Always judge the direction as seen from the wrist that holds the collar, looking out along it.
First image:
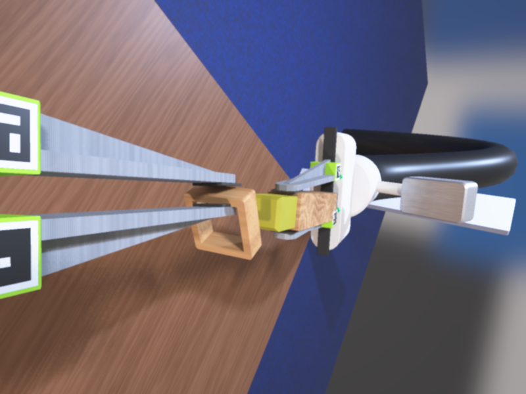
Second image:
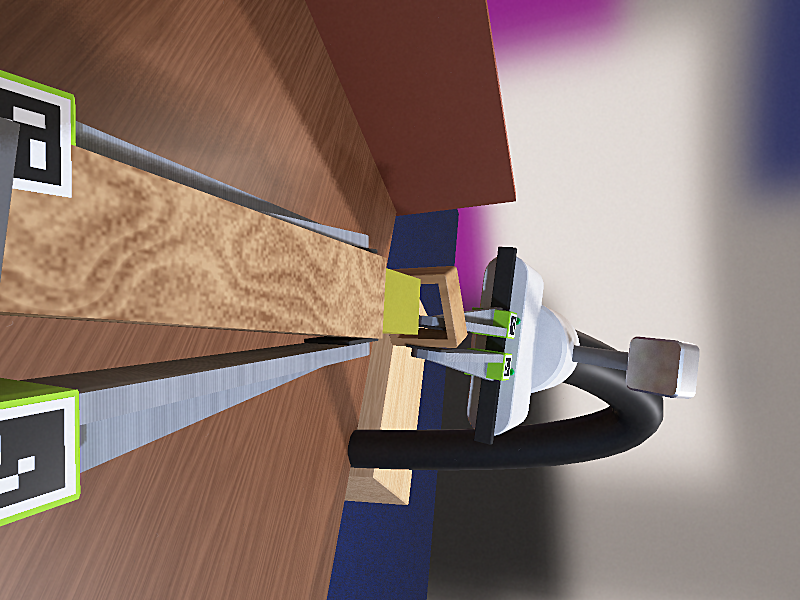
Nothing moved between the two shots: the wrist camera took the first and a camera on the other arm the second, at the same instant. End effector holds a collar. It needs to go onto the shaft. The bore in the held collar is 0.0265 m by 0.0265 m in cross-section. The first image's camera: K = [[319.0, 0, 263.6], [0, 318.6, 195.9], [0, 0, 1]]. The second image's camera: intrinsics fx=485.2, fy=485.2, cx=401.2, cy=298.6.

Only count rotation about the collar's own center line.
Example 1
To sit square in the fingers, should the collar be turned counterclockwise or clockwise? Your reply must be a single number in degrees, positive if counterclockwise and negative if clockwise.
7
